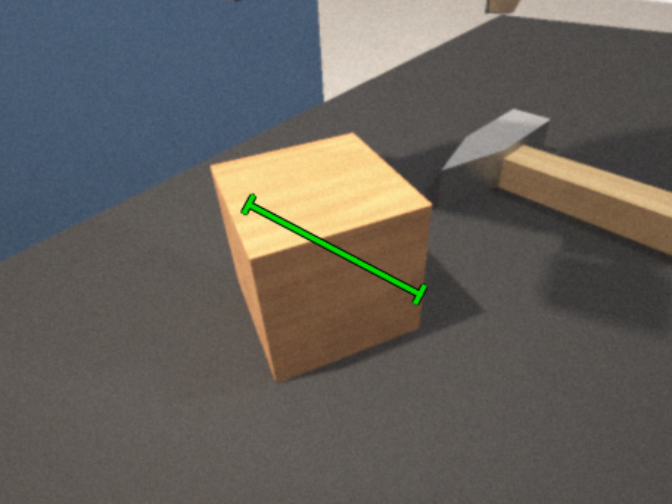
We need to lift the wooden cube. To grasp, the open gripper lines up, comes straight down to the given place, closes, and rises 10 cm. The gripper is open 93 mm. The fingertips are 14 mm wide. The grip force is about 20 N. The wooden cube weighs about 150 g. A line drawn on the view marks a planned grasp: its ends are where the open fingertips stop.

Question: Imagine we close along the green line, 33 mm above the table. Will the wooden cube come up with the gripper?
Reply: Yes
